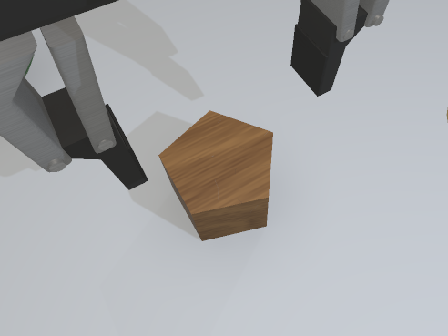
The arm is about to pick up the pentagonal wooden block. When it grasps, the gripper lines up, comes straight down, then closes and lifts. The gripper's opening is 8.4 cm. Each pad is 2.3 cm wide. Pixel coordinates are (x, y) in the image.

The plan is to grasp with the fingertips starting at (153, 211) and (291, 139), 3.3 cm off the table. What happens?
It's held firmly, and lifts cleanly.
